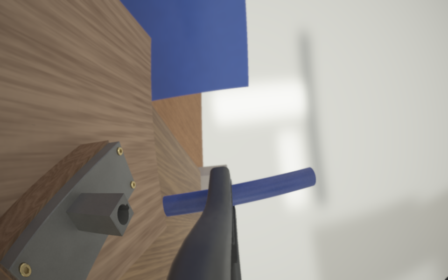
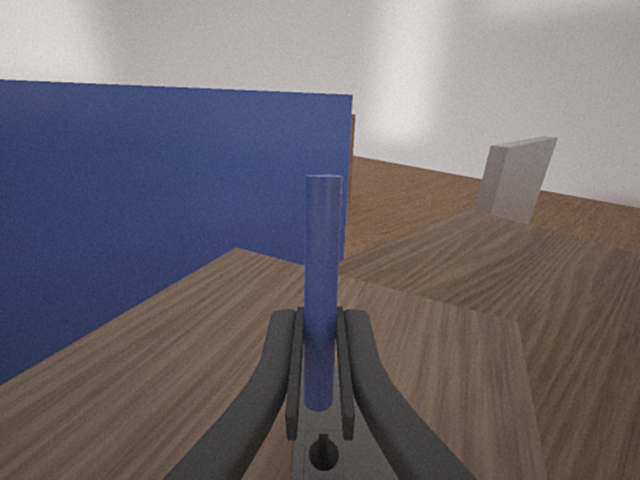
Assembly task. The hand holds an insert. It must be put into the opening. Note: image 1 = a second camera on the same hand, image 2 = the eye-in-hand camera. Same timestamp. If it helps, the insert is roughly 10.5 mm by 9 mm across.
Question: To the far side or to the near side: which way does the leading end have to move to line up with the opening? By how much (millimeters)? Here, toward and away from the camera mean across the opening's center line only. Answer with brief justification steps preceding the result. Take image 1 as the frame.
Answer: Image 1: leading end at (165, 206), opening at (123, 214)
Image 2: leading end at (318, 399), opening at (323, 453)
Let g be the gap along the axis, d the offset away from image 1's camera, and s the offset downward in image 1
s ≈ -3.8 mm
In image 1 it looks 18.3 mm out along the axis: 0.83 g + 0.56 d + 0.01 s = 18.3
In image 2 it looks -2.2 mm across the axis (right is positive): 0.65 d + 0.76 s = -2.2
Solving: g = 21.4 mm, d = 1.1 mm
Answer: Near side, 1.1 mm
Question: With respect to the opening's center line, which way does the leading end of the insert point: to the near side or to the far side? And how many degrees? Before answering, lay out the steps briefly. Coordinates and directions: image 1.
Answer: If it were straight, the insert would be seen about 68° from end-on
It's seen about 75° from end-on
Its tail end leans 75 - 68 = 7° to the far side, so its leading end points to the near side
Answer: Near side, 7°
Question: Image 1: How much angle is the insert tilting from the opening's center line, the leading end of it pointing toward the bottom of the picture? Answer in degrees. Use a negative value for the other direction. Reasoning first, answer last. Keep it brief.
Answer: Leading end at (165, 206)
50 mm back along its center line: (279, 184)
If it were straight, that would be at (285, 195)
The difference has a component of 12.6 px toward the top of the picture
At about 2.34 px/mm, that's 12.6 / 2.34 = 5.4 mm
Its tail end leans asin(5.4 / 50) = 6° that way, so its leading end points toward the bottom of the picture
Answer: +6
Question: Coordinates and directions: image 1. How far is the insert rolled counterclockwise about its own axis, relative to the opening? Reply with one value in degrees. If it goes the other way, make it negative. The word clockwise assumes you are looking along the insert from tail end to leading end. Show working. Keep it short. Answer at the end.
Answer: Across its leading end, its midline runs from (163, 197) to (168, 215)
Matched to the opening, that would run from (162, 198) to (168, 213)
So it's rolled about 15° clockwise
Answer: -15
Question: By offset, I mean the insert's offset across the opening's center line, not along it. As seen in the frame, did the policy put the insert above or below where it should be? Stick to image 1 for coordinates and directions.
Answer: Above
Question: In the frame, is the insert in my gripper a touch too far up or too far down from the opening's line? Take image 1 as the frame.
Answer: up
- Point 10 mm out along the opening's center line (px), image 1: (141, 215)
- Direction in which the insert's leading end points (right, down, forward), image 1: [-0.98, 0.17, -0.08]
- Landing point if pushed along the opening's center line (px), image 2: (317, 442)
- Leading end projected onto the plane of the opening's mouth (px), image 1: (124, 206)
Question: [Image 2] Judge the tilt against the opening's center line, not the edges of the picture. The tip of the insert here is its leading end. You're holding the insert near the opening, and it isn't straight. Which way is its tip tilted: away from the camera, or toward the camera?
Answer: toward
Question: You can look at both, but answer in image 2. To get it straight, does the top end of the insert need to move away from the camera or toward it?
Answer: Toward
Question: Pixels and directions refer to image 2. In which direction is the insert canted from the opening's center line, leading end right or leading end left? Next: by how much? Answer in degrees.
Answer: 0°
